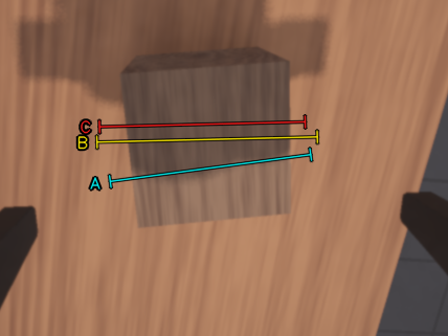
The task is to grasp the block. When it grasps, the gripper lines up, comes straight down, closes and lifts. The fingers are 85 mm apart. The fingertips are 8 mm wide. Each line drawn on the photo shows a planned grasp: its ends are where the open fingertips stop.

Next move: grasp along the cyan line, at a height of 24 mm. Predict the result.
It's held firmly, and lifts cleanly.
